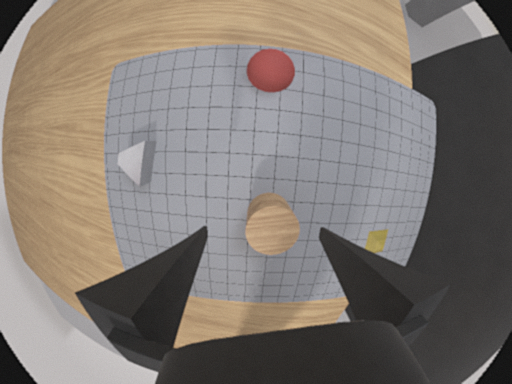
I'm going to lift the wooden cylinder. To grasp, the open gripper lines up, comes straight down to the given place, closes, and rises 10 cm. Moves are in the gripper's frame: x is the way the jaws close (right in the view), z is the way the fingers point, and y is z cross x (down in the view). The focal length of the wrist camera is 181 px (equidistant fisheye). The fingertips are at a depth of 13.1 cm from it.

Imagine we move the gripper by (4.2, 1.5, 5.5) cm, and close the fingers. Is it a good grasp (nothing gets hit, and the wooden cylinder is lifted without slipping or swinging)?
No.
